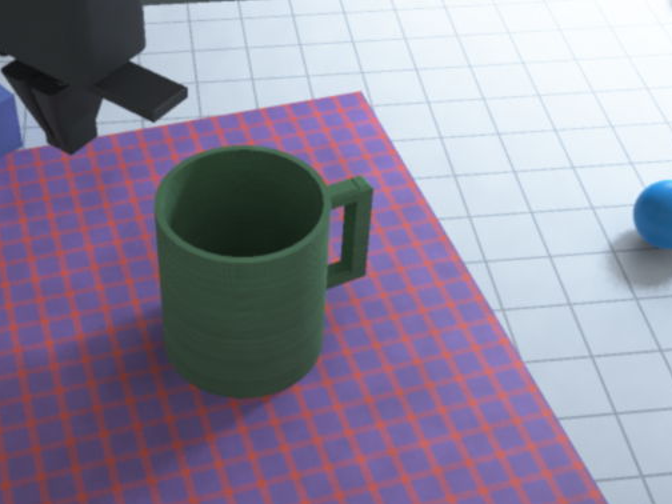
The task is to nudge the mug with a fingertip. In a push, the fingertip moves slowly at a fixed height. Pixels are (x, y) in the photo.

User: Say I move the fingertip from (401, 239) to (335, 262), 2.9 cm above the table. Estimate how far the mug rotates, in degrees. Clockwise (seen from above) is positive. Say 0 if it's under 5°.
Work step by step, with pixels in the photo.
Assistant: In the photo, it goes mostly left.
The center of mass is at (253, 278). Projected to the push's height, it's at (253, 293).
The push's line passes through the center of mass.
Pushing left, through the center of mass, slides it with almost no turn.
Answer: 0
